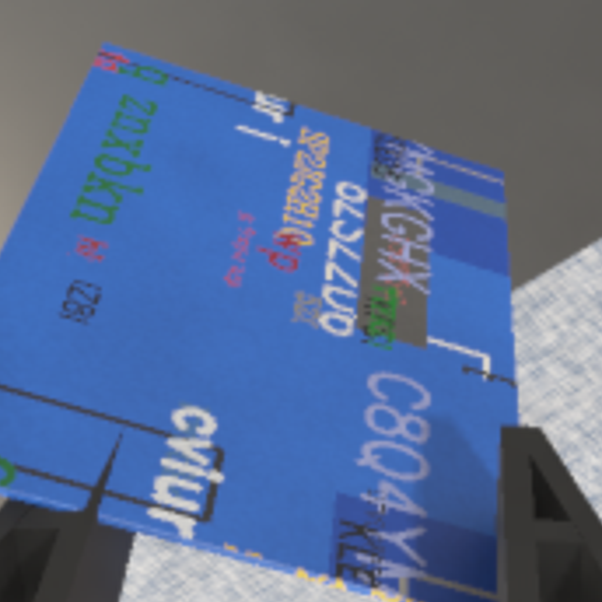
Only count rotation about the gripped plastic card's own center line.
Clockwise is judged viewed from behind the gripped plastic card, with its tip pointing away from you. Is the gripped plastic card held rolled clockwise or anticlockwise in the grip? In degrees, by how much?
clockwise, 19°
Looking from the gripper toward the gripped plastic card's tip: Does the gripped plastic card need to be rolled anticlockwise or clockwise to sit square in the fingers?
anticlockwise
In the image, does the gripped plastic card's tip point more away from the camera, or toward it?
away
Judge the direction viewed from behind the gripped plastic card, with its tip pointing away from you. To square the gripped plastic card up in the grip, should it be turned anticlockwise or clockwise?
anticlockwise
